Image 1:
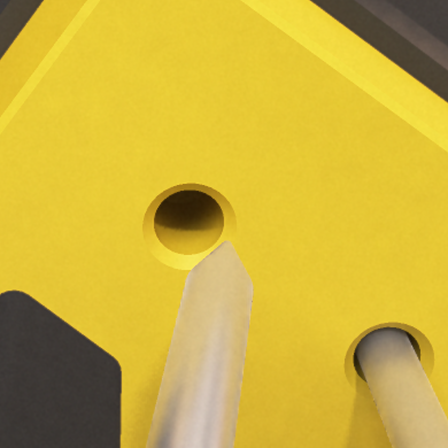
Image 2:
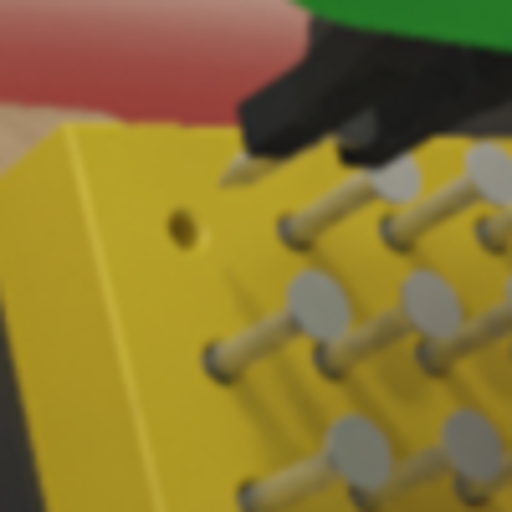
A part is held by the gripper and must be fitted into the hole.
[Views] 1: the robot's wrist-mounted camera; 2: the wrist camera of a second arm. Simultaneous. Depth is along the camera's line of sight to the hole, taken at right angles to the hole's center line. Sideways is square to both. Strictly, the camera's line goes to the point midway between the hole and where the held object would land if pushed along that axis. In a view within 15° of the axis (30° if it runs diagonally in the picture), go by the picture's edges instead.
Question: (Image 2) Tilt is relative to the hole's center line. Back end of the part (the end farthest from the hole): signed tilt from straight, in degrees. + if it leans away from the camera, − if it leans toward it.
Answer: -10°
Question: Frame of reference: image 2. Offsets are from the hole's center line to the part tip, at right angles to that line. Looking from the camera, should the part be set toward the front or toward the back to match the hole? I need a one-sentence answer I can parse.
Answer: It should be set toward the front.
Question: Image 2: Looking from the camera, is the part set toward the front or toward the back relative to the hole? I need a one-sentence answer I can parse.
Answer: It is set toward the back.
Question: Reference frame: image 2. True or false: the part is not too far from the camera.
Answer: False
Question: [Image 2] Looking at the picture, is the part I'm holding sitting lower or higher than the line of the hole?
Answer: higher
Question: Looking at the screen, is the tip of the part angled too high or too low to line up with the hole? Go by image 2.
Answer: Too high
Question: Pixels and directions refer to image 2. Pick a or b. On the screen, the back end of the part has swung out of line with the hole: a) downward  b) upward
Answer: a
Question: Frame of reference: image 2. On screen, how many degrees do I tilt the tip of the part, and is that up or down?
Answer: 3°, down
